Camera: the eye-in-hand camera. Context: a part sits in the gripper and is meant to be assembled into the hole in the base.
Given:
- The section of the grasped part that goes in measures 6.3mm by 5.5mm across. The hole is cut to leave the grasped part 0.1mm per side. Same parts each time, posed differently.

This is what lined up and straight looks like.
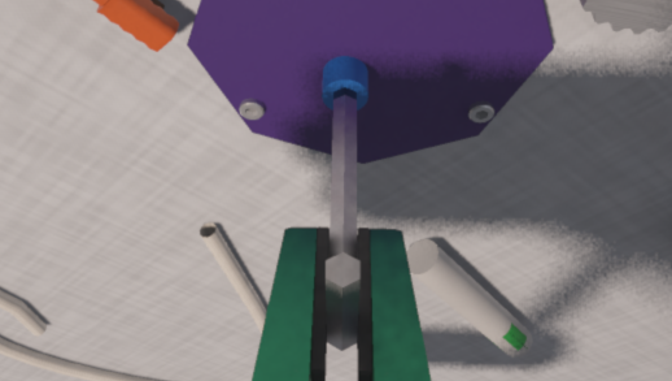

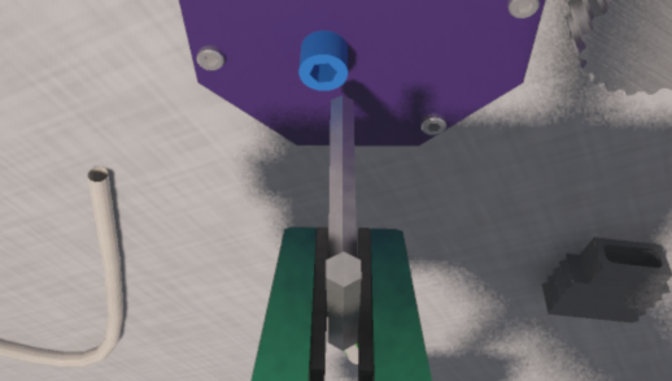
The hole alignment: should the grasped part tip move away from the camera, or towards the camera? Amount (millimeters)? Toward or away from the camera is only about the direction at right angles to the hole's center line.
towards, 9.4 mm
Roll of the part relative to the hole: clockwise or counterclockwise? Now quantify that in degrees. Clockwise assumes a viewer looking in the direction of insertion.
counterclockwise, 22°
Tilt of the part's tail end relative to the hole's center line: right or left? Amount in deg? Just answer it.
right, 1°
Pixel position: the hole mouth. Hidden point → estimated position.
[323, 73]
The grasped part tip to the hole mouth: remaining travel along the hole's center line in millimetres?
0.5 mm

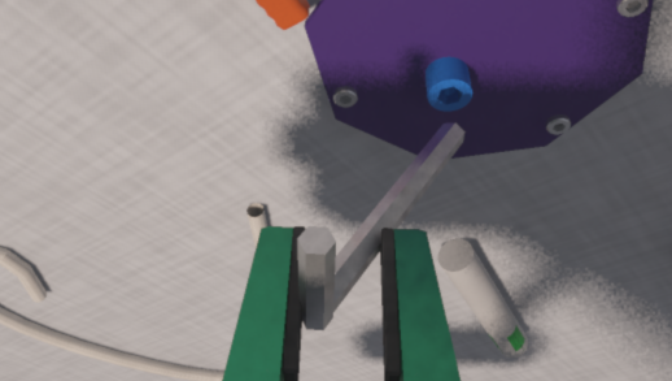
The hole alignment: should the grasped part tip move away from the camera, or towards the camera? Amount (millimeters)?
away, 2.6 mm
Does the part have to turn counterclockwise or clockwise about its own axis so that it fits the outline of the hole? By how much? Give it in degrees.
clockwise, 9°
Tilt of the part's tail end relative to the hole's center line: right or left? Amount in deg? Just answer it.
left, 30°
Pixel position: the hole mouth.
[450, 95]
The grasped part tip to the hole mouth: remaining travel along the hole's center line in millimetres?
14.8 mm

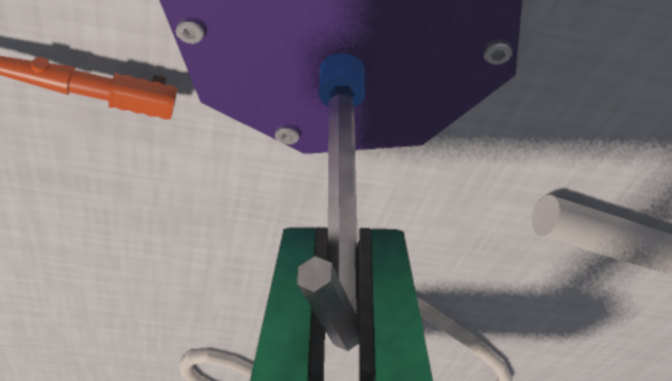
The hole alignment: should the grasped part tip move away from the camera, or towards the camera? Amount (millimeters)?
towards, 0.1 mm
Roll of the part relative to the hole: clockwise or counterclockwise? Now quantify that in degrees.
clockwise, 16°
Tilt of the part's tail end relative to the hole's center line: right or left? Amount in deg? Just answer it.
right, 1°
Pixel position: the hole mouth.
[341, 94]
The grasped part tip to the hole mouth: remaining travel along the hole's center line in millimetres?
2.5 mm

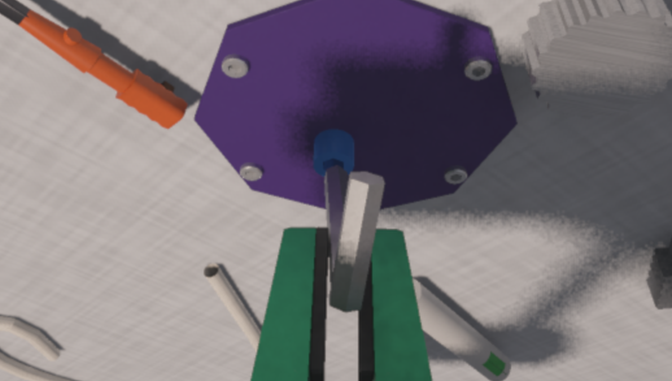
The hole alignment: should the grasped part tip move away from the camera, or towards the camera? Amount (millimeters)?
away, 7.6 mm
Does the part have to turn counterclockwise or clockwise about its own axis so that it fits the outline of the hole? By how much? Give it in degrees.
counterclockwise, 9°
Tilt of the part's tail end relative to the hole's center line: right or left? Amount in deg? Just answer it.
right, 2°
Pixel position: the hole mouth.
[333, 165]
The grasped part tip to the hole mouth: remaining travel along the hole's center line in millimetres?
9.6 mm

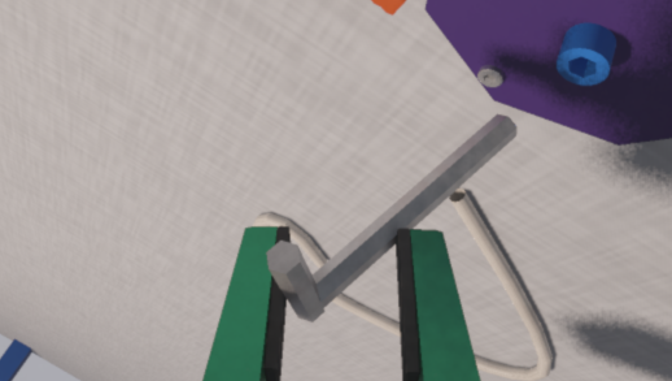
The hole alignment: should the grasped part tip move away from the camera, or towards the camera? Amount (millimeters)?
towards, 3.0 mm
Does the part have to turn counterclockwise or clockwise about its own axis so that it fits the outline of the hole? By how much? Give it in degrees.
counterclockwise, 12°
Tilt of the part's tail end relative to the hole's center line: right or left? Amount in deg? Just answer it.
left, 25°
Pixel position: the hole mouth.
[582, 67]
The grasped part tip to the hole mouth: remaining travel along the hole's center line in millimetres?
19.4 mm

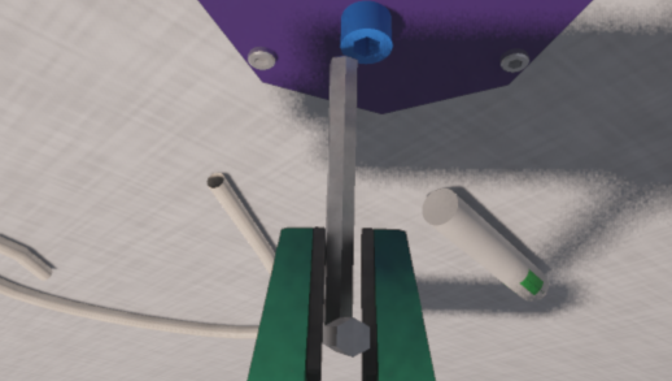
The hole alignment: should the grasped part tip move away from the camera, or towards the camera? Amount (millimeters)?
towards, 1.4 mm
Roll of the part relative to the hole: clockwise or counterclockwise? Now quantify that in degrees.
clockwise, 8°
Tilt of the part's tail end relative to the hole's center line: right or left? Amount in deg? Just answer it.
left, 1°
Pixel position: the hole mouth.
[366, 46]
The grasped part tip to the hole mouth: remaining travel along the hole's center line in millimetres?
2.6 mm

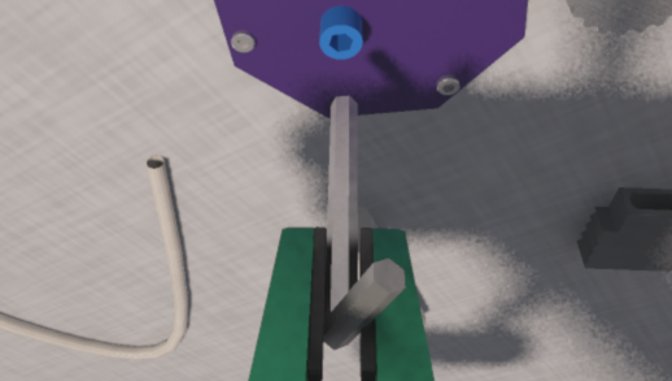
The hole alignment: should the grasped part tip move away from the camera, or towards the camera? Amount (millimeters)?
towards, 1.8 mm
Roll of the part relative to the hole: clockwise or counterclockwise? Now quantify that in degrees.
clockwise, 7°
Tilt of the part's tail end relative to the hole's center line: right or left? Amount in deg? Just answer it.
0°
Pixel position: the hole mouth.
[341, 42]
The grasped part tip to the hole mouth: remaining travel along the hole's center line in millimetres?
21.6 mm
